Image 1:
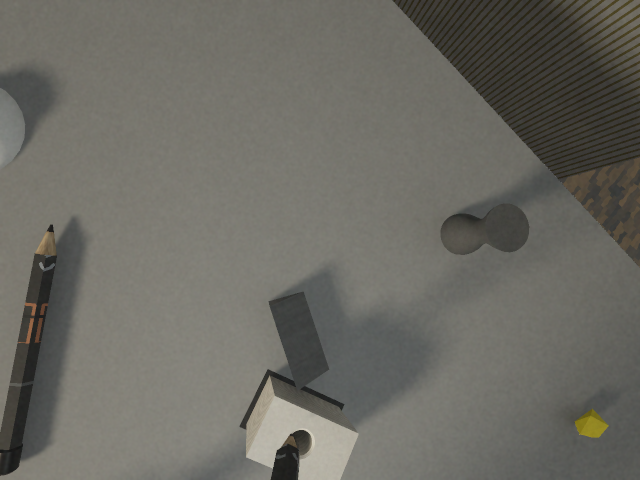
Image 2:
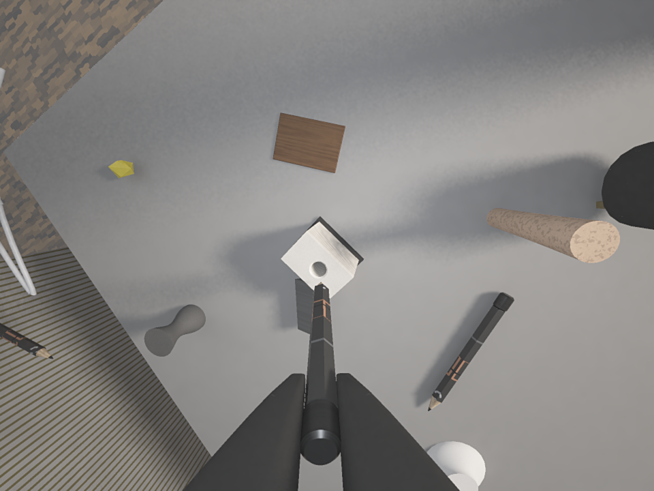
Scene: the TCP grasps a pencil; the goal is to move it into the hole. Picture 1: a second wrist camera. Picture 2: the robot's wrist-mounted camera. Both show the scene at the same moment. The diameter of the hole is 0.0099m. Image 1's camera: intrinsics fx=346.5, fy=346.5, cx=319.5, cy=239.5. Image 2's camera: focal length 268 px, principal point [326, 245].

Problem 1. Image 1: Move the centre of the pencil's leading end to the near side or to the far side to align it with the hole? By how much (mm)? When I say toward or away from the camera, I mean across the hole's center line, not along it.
6.6 mm to the far side
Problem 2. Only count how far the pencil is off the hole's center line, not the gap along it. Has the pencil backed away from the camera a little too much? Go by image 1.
No
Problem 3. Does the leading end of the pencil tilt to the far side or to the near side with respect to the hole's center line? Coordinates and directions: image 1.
near side
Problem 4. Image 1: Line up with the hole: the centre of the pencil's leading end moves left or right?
right
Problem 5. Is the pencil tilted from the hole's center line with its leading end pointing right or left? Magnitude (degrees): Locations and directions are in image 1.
13° right
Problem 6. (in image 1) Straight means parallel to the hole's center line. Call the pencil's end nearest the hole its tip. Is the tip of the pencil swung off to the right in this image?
Yes.
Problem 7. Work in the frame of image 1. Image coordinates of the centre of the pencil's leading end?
[291, 434]
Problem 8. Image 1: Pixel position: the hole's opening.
[300, 443]
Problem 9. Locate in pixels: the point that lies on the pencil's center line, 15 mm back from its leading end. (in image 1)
[287, 458]
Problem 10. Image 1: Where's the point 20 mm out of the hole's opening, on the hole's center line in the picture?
[309, 469]
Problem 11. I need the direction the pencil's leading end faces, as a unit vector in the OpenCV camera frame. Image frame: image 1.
[0.00, 0.00, 1.00]
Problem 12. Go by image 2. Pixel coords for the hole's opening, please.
[318, 269]
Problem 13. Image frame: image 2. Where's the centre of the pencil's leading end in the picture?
[320, 282]
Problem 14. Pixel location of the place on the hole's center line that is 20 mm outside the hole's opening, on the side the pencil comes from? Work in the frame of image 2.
[309, 282]
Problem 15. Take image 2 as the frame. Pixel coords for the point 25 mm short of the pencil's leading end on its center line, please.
[320, 299]
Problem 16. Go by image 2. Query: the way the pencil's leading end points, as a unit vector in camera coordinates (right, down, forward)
[-0.02, -0.20, 0.98]
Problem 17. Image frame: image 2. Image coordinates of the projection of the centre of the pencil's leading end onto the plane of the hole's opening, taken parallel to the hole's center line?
[322, 280]
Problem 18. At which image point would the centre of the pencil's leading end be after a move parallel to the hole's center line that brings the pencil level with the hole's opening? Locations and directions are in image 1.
[290, 430]
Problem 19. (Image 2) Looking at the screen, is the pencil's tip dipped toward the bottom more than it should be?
Yes
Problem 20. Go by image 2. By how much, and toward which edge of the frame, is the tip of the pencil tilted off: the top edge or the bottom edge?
4° toward the bottom edge
